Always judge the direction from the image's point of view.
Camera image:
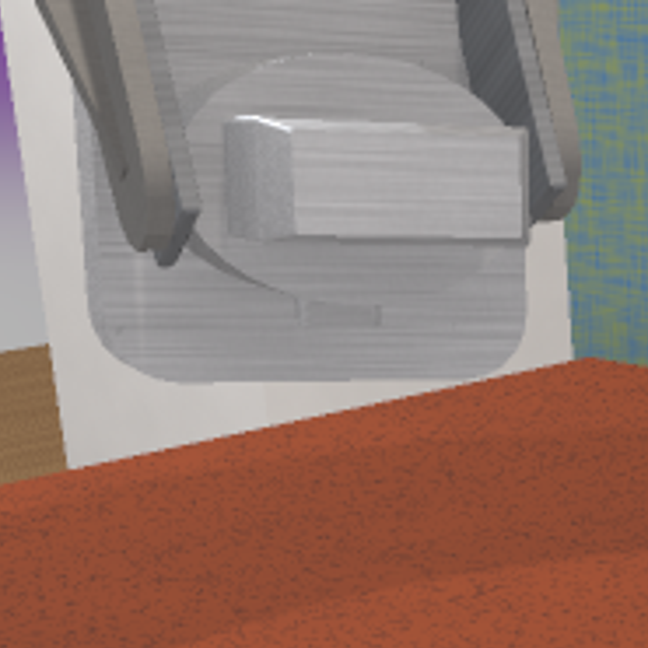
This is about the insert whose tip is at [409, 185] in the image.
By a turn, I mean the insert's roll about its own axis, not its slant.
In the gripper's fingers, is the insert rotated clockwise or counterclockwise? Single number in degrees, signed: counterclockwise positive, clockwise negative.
-4.7
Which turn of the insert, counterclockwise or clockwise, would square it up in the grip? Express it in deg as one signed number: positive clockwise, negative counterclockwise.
-4.7
